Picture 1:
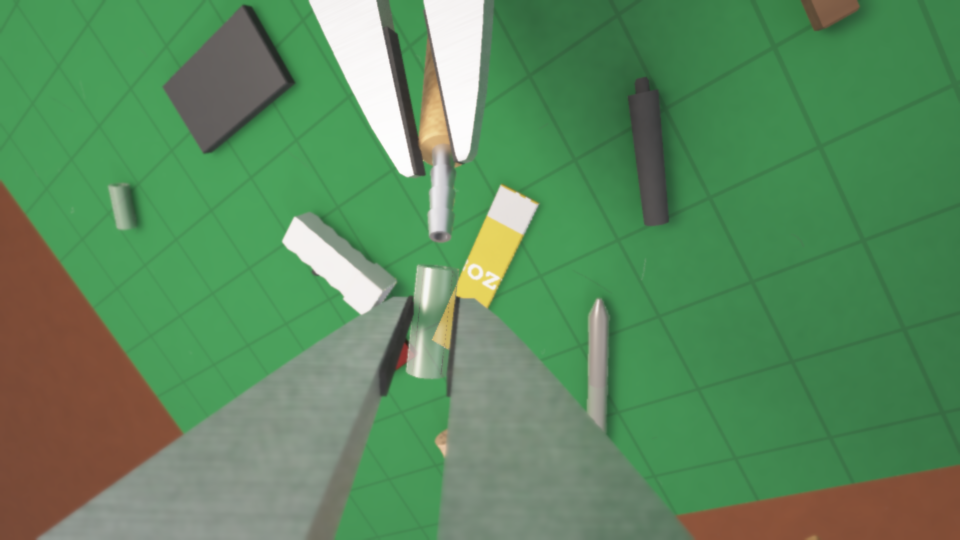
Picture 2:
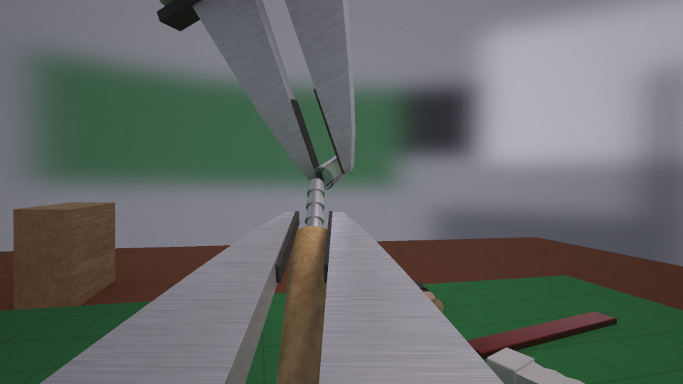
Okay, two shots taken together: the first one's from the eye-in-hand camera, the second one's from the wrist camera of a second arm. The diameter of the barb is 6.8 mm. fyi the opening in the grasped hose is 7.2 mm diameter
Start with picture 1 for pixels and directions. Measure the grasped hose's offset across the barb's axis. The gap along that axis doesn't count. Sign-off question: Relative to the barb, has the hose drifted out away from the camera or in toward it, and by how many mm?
Out away from the camera, 4.2 mm

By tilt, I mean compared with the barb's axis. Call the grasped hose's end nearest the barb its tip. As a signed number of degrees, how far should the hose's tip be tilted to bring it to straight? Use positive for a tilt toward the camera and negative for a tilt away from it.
-32°

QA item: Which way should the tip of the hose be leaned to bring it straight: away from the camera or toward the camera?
The tip should be leaned 32° away from the camera.

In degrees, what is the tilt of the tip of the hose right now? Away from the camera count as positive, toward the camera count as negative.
-32°

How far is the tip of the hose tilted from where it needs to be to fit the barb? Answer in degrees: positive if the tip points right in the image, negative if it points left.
+3°

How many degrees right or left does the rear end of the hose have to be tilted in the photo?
3° right.

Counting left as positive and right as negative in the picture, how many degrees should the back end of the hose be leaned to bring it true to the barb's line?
-3°
